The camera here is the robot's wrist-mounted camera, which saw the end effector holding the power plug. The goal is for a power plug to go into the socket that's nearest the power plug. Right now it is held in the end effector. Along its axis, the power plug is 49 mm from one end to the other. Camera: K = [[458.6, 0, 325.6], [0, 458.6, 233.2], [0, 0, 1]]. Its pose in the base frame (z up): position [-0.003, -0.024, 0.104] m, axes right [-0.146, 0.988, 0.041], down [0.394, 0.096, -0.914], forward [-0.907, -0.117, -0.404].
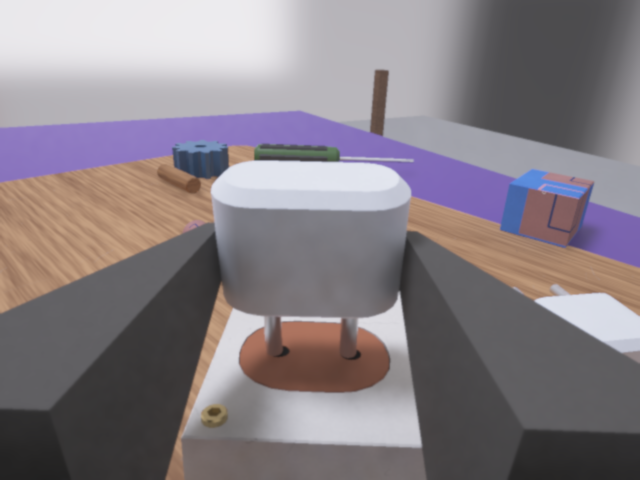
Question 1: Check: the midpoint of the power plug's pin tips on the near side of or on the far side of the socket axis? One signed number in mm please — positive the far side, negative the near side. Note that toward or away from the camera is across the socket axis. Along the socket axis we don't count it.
-2.5
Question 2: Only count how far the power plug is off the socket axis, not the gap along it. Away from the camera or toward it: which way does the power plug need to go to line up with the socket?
away
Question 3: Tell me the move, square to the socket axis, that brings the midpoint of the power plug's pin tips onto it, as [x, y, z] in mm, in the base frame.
[-2.6, 0.7, -0.2]
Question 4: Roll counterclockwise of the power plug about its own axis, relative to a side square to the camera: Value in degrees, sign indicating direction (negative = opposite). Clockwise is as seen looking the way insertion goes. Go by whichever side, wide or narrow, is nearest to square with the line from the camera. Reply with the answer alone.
-2
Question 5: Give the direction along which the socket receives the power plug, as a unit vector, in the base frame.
[0.07, 0.01, -1.00]
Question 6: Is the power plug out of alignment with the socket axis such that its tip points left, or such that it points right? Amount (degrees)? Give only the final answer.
1° right
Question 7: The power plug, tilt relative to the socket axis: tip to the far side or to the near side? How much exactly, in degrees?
11° to the far side
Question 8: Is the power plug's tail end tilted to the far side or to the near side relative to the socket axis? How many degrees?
11° to the near side
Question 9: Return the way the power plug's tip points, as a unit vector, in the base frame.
[-0.12, 0.00, -0.99]
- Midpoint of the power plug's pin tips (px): (310, 352)
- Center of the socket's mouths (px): (314, 352)
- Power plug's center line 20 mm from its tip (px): (311, 290)
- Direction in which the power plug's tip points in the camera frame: [-0.02, 0.86, 0.51]
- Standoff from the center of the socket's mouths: 1.8 mm
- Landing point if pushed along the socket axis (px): (310, 357)
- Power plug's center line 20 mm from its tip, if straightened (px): (313, 282)
